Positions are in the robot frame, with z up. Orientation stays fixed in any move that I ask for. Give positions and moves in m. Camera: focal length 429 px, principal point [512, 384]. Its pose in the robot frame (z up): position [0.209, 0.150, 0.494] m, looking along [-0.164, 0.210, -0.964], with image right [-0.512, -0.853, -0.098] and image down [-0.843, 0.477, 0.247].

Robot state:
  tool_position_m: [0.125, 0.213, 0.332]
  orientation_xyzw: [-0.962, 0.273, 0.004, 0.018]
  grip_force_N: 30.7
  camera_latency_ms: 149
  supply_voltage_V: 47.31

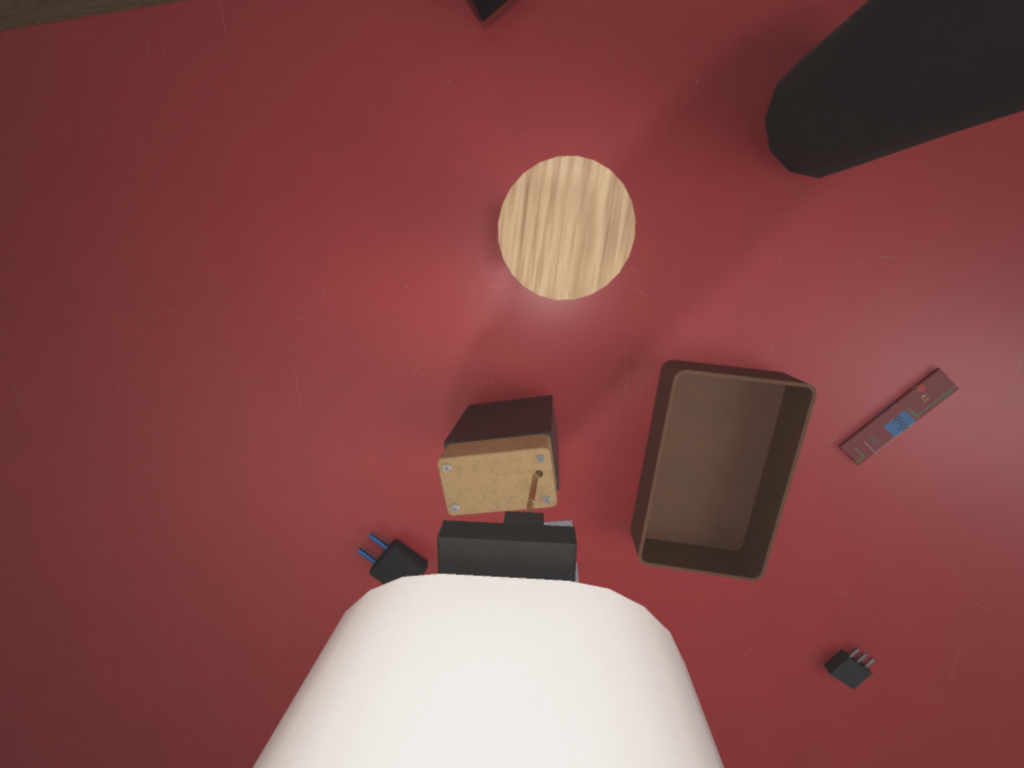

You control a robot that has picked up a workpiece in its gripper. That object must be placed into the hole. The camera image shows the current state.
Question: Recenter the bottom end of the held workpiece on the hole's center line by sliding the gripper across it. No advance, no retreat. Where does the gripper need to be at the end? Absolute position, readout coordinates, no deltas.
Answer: [0.121, 0.213, 0.332]
